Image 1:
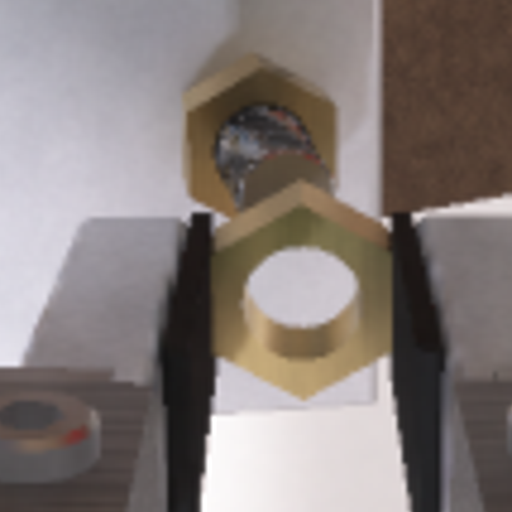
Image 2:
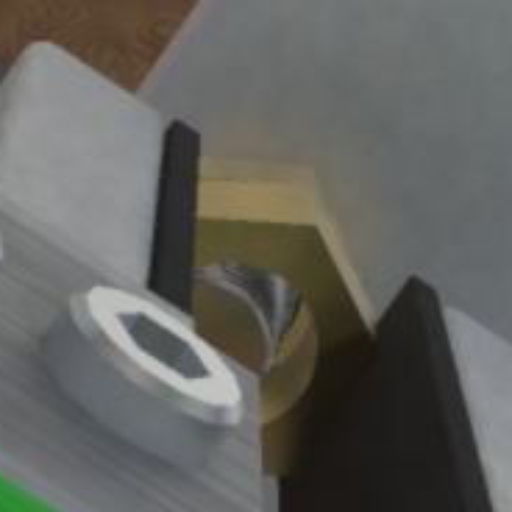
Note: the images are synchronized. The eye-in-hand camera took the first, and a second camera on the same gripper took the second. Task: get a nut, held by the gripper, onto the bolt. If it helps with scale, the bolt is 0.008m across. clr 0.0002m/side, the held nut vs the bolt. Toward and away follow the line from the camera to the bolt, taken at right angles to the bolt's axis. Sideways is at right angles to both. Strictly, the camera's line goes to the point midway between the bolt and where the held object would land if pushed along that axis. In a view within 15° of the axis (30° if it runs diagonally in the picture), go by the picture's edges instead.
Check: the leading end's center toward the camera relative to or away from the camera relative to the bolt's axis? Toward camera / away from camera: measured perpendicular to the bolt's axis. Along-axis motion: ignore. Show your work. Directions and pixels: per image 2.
Image 2: leading end at [230, 300], bolt at [200, 349]
Image 1: leading end at [302, 273], bolt at [287, 199]
Let g be the gap along the axis, d the offset away from image 2's camera, and s the offset to the right in image 2
s ≈ 0.3 mm
In image 2 it looks -2.9 mm out along the axis: 0.29 g + 0.96 d = -2.9
In image 1 it looks 5.4 mm out along the axis: 0.32 g - 0.9 d - 0.28 s = 5.4
Solving: g = 4.7 mm, d = -4.4 mm
Answer: toward

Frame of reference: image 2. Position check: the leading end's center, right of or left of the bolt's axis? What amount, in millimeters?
right, 0.3 mm

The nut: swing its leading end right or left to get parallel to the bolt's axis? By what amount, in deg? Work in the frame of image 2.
right, 9 degrees
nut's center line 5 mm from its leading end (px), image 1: [302, 296]
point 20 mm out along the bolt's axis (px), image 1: [332, 286]
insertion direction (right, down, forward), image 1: [-0.19, -0.14, 0.97]
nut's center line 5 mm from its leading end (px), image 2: [230, 334]
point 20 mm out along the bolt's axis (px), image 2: [140, 466]
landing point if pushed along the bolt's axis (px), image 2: [241, 279]
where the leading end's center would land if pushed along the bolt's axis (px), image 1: [292, 254]
